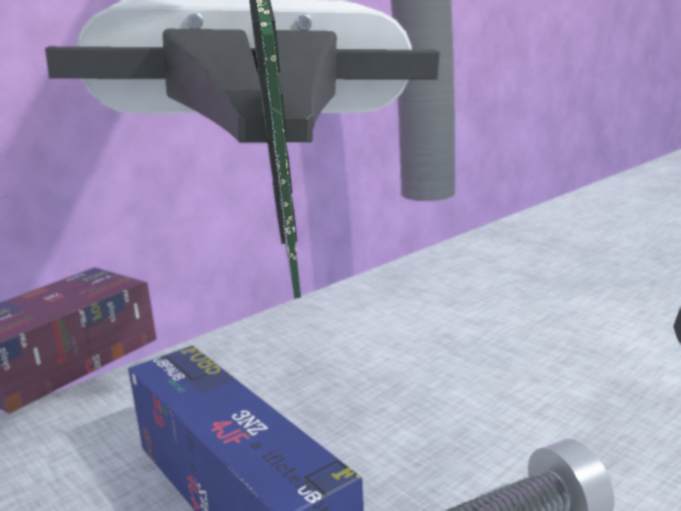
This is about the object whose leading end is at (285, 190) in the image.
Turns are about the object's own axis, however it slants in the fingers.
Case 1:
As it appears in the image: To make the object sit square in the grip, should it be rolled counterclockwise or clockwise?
Clockwise
